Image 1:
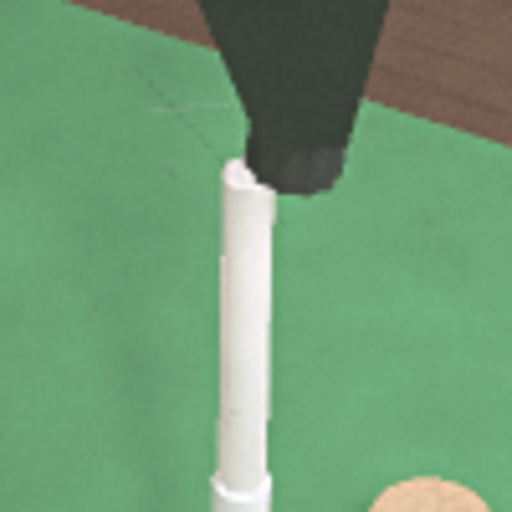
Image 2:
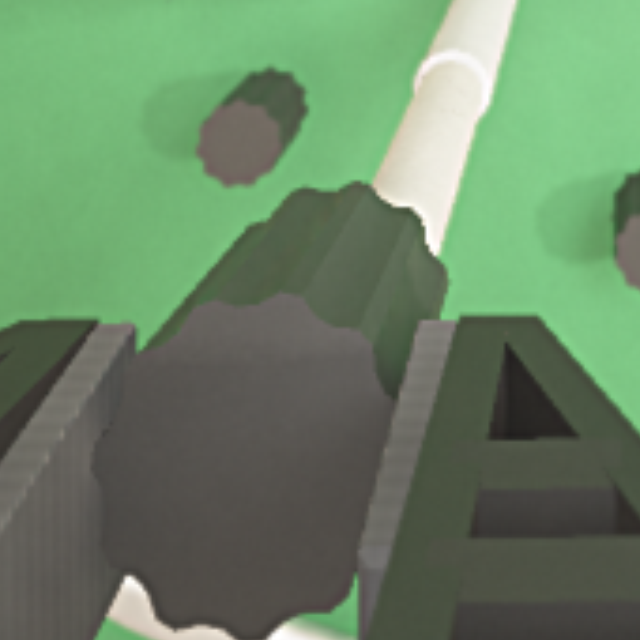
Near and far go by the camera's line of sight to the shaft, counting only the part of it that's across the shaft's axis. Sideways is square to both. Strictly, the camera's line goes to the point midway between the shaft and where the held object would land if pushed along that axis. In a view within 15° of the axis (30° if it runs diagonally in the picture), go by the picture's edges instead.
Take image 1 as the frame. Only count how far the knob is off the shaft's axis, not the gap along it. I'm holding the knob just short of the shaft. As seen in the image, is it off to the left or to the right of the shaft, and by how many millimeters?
To the right, 6.7 mm
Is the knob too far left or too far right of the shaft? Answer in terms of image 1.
right
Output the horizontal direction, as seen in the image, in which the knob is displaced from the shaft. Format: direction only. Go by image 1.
right
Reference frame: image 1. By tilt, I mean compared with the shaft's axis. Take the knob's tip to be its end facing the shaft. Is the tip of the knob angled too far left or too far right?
Too far left
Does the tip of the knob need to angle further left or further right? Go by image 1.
Further right
